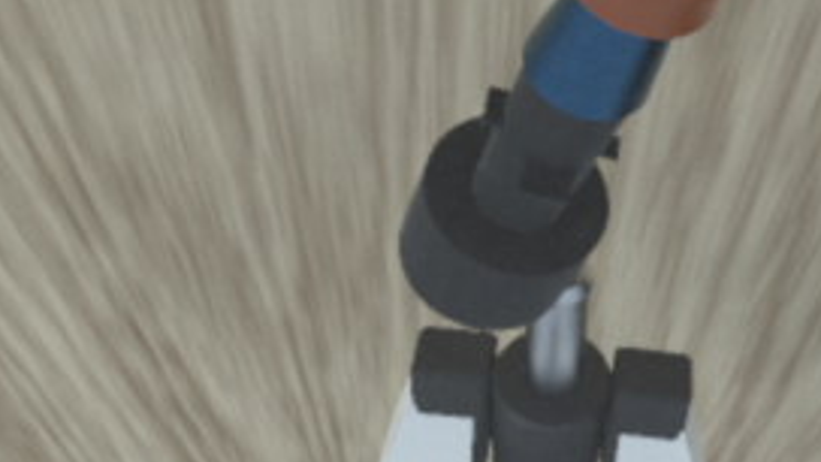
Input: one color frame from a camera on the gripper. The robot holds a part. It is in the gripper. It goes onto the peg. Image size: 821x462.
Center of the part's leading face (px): (484,253)
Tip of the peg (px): (561,270)
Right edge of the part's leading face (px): (569,266)
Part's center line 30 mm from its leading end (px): (582,76)
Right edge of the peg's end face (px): (585,271)
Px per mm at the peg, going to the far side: 8.5
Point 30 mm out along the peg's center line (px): (582,68)
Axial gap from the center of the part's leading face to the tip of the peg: 2 mm
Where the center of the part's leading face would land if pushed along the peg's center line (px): (484,265)
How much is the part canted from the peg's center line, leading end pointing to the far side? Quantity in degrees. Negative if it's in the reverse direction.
4
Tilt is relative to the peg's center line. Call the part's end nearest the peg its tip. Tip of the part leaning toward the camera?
No
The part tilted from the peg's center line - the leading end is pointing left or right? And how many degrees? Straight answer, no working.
Left, 14°
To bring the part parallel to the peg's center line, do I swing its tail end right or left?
Left
